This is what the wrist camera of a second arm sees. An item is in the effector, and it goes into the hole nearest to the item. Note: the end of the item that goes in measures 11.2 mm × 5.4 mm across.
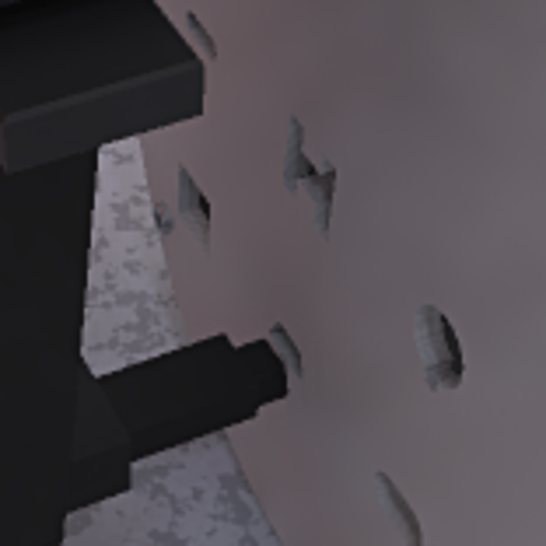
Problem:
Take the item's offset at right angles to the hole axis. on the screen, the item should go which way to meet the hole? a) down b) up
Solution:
b
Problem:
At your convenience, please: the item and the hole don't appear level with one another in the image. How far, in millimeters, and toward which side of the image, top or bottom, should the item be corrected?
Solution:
Toward the top, 1.5 mm
